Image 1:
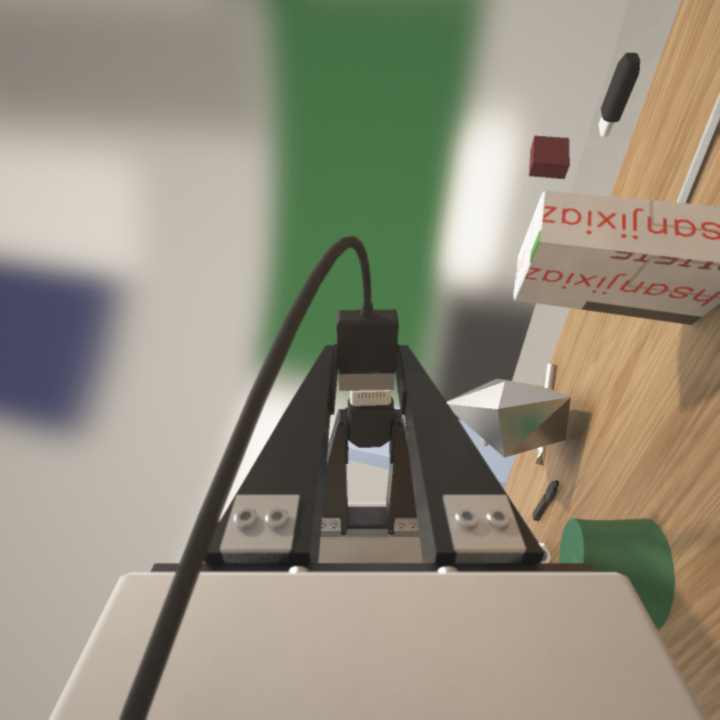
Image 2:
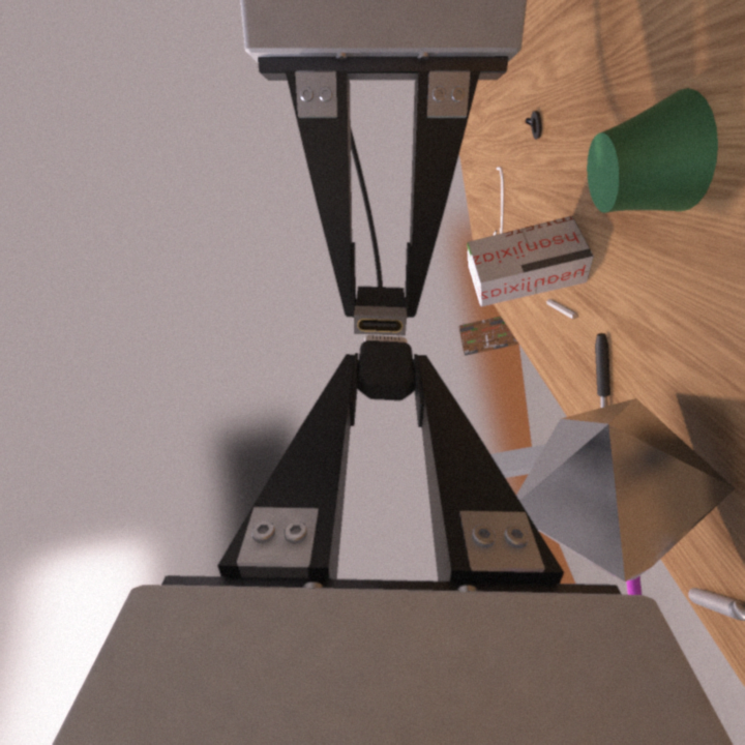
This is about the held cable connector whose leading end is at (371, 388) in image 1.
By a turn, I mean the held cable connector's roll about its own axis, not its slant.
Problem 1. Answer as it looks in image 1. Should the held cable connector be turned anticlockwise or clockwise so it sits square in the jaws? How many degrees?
clockwise, 3°
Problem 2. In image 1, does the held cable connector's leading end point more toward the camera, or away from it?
toward
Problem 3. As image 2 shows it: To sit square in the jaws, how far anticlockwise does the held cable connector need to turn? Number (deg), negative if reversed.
3
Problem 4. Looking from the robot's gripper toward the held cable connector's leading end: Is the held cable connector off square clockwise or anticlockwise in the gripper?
clockwise
